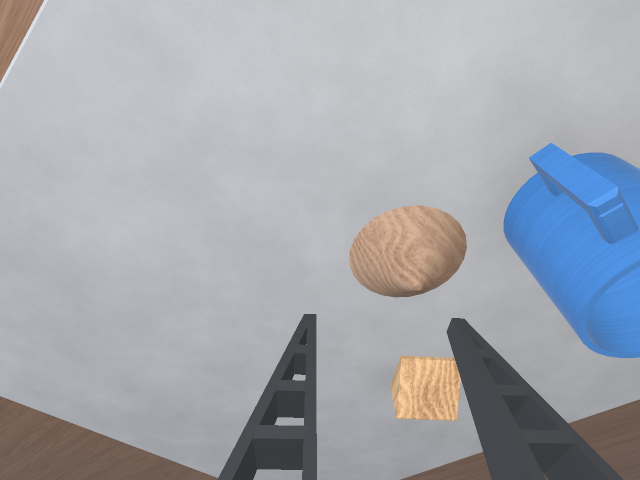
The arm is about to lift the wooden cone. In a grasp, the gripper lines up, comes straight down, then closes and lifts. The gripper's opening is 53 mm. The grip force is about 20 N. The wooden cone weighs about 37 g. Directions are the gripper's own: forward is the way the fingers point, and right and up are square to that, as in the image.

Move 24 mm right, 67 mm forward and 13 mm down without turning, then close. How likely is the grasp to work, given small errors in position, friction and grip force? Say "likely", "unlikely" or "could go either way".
unlikely

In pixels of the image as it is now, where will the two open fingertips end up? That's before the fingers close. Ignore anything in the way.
(357, 247) and (448, 250)

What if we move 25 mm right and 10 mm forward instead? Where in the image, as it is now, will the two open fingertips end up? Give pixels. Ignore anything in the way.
(376, 304) and (501, 307)

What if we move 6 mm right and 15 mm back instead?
(333, 353) and (478, 357)
